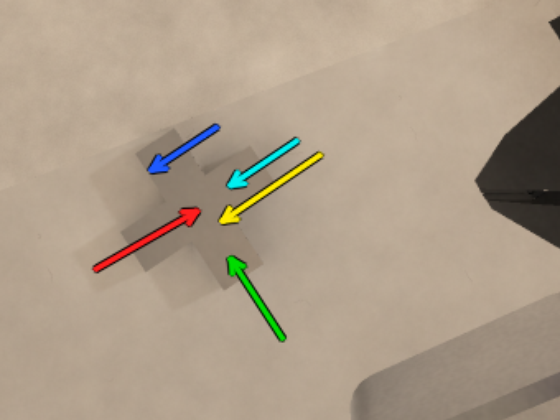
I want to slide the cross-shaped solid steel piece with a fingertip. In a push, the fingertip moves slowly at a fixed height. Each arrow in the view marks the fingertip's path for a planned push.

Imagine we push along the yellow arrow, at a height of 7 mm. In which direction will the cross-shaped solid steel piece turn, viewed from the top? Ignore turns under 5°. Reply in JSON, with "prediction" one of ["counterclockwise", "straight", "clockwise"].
{"prediction": "clockwise"}

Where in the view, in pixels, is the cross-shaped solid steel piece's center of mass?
[199, 207]

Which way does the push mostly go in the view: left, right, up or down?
left

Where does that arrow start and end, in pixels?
From [320, 155] to [222, 220]
